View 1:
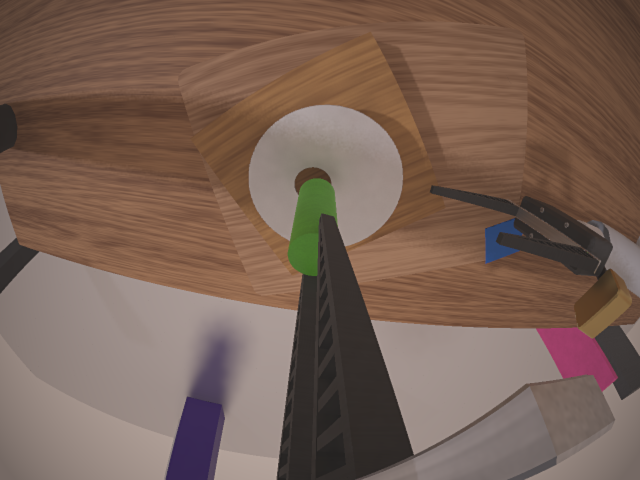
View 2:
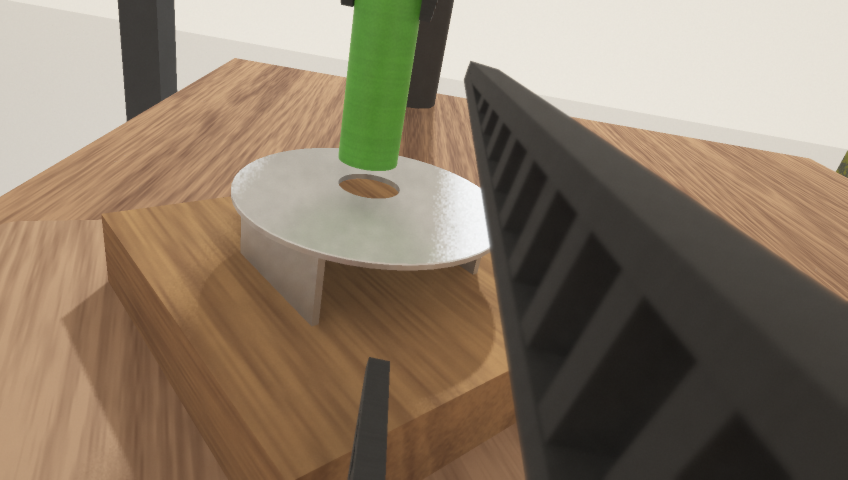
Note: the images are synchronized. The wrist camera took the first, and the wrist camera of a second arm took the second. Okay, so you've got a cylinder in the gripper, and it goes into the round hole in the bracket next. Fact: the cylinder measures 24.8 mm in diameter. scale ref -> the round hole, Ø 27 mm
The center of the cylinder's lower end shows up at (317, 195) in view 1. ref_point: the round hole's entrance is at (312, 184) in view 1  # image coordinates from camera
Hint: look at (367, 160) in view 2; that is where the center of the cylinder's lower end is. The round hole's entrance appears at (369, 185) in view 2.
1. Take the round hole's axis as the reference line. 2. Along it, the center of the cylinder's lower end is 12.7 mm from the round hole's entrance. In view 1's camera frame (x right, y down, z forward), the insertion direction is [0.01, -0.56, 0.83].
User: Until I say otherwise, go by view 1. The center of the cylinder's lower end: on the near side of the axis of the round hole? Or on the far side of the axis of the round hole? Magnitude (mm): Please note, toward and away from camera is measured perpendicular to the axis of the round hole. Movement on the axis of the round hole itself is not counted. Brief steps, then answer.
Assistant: View 1: tip at (317, 195), round hole at (312, 184)
View 2: tip at (367, 160), round hole at (369, 185)
Let g be the gap along the axis, d the offset away from view 1's camera, and s the offset to the right in view 1
s ≈ 3.2 mm
In view 1 it looks 6.9 mm out along the axis: 0.37 g + 0.93 d - 0.02 s = 6.9
In view 2 it looks 10.4 mm out along the axis: 0.93 g - 0.05 d - 0.37 s = 10.4
Solving: g = 12.6 mm, d = 2.5 mm
=> 2.5 mm to the far side
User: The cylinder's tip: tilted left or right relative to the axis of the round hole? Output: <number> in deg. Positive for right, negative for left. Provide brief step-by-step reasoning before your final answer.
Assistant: Tip at (317, 195)
50 mm back along its center line: (315, 233)
If it were straight, that would be at (316, 233)
The difference has a component of 1.1 px left
At about 1.89 px/mm, that's 1.1 / 1.89 = 0.6 mm
Its back end leans asin(0.6 / 50) = 1° that way, so its tip points right
=> 1
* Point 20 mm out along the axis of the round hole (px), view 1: (312, 195)
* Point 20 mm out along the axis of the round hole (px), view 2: (375, 141)
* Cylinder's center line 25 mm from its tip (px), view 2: (375, 100)
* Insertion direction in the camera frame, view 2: [-0.17, 0.87, 0.46]
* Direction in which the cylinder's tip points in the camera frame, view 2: [-0.17, 0.88, 0.45]
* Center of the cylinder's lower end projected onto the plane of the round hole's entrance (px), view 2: (364, 188)
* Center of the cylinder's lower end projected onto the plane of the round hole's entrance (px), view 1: (317, 188)
